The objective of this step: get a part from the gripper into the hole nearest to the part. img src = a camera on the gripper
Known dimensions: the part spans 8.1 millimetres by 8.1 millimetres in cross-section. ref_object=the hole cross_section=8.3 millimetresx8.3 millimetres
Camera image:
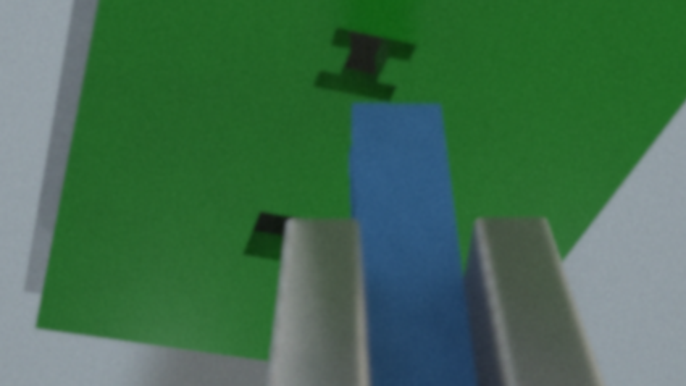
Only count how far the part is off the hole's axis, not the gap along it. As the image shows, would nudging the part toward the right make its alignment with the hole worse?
Yes
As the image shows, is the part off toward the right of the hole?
Yes
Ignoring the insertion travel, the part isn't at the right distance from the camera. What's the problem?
It's too far from the camera.
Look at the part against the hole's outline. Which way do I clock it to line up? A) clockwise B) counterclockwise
A
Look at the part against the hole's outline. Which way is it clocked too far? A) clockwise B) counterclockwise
B
